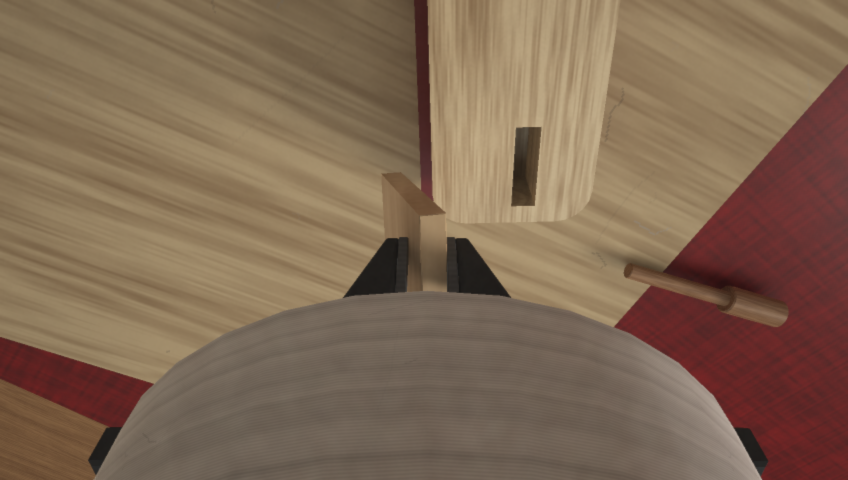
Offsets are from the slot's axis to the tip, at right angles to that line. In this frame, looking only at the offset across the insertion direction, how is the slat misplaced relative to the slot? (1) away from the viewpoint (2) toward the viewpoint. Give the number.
1
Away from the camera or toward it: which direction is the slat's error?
Away from the camera.
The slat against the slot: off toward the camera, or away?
away
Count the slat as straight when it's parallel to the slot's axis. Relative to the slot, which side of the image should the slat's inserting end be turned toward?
Right
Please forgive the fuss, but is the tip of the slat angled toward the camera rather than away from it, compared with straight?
No
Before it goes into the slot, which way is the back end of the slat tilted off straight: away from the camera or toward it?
The back end is tilted 15° toward the camera.
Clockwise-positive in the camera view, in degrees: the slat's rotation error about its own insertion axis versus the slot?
2°
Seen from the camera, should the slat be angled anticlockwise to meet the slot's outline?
Yes
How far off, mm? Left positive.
38 mm
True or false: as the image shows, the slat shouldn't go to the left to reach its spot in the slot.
True
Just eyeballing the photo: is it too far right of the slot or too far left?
It's too far left.
